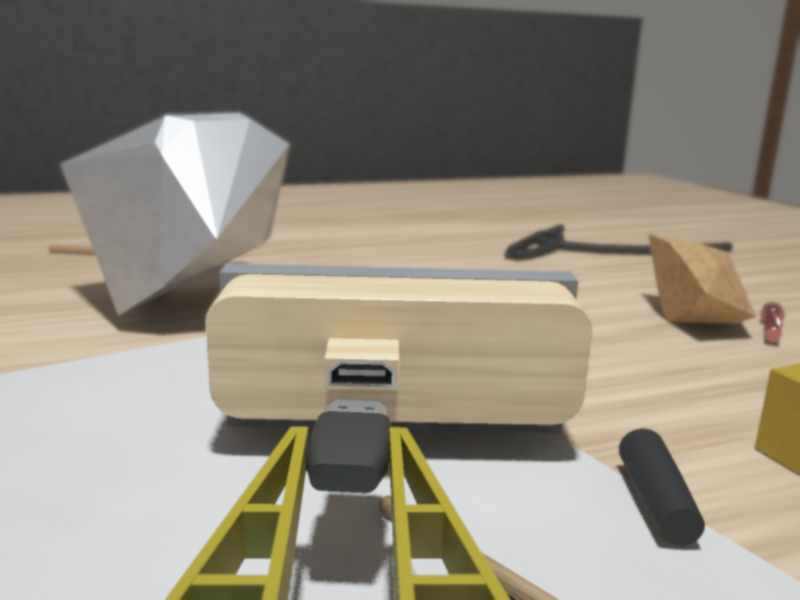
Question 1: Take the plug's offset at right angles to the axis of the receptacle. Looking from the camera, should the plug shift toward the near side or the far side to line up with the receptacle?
Near side
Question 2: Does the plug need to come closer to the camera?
Yes.
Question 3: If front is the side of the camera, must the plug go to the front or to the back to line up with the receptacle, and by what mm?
To the front, 6 mm.
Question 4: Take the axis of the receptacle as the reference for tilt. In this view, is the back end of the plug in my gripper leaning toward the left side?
Yes
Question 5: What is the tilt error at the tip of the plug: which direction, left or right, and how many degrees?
Right, 3°
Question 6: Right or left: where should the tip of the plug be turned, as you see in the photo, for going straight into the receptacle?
left
